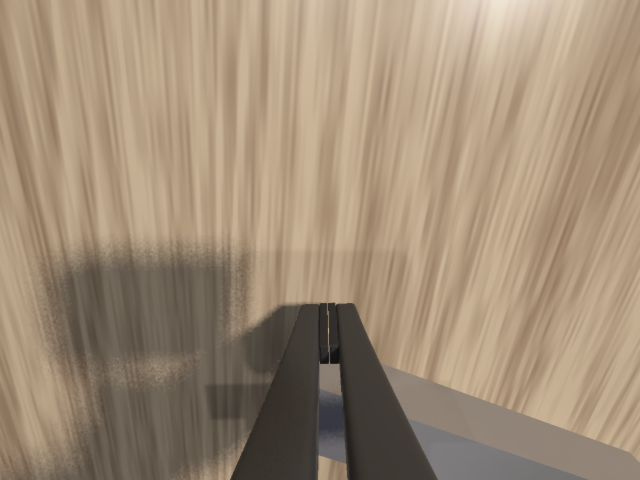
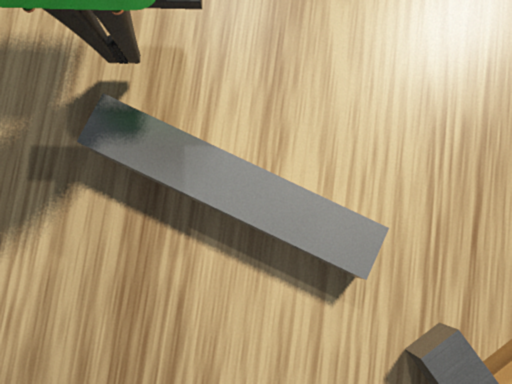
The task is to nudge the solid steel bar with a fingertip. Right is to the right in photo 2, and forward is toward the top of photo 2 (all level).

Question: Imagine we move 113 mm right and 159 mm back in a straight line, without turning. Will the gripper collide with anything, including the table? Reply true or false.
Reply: true
